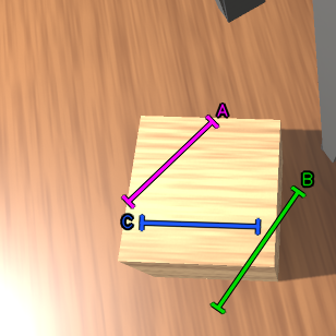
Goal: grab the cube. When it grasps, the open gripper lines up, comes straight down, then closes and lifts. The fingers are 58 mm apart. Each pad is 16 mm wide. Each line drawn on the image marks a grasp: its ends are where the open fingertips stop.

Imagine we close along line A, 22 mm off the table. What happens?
It slips out as the fingers close.
